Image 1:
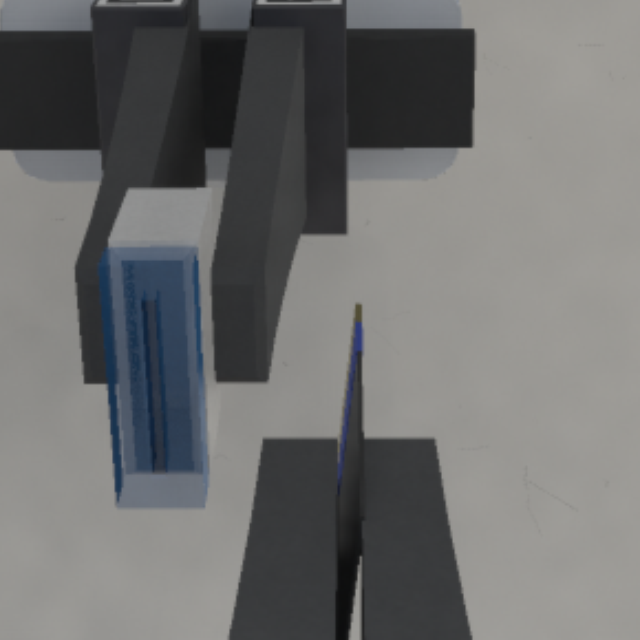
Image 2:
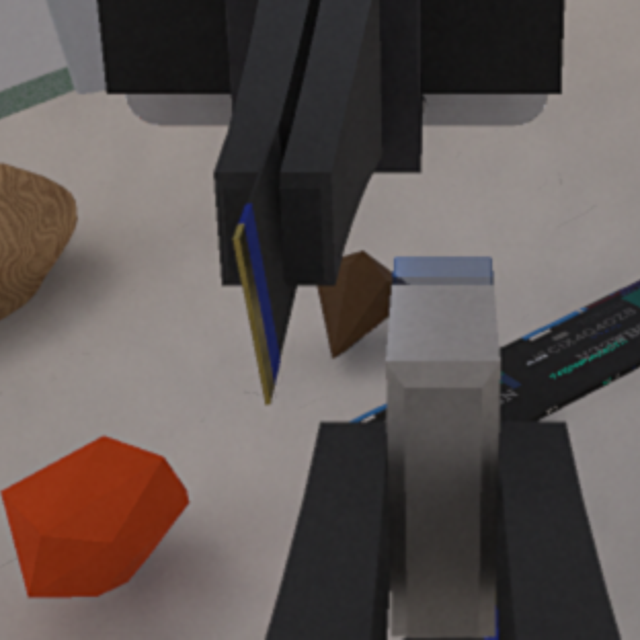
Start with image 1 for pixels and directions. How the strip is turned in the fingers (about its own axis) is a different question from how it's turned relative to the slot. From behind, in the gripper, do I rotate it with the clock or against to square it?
against
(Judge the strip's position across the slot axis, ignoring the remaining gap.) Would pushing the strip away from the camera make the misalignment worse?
No
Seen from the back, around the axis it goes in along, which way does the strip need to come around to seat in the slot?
Counterclockwise
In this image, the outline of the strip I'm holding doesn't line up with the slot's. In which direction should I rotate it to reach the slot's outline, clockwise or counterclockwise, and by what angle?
Counterclockwise, 6°.
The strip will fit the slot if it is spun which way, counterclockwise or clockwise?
counterclockwise
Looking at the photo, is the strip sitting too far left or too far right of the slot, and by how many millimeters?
Too far right, 22 mm
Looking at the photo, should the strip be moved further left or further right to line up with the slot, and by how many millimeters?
Further left, 22 mm
